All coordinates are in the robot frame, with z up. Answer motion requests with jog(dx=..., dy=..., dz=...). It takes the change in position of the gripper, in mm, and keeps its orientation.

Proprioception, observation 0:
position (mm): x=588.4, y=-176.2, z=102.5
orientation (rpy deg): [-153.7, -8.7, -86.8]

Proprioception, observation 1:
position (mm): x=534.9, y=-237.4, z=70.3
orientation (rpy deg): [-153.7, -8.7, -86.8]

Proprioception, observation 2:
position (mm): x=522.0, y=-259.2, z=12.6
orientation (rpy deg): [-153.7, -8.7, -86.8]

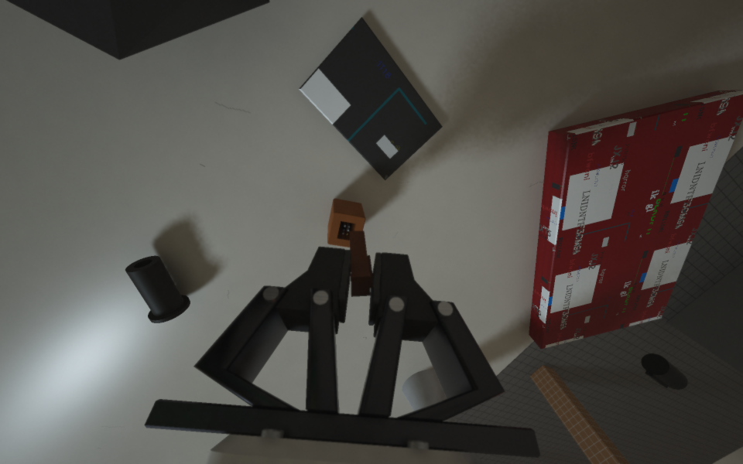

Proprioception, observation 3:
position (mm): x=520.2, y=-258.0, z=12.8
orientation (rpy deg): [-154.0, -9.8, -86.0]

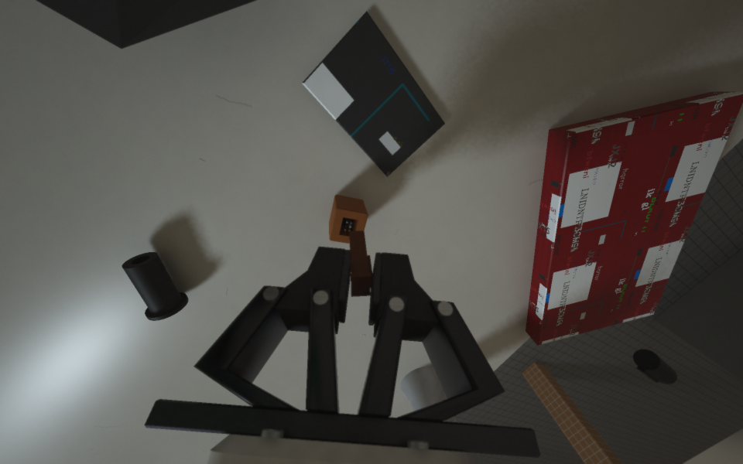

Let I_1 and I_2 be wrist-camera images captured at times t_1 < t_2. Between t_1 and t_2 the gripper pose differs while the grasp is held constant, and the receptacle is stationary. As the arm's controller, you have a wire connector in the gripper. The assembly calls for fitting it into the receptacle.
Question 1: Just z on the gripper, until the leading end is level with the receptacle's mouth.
jog(dx=0.0, dy=0.0, dz=-6.6)
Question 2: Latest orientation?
[-154.0, -9.8, -86.0]
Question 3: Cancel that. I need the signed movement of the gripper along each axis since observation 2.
x=-1.8, y=1.2, z=0.2
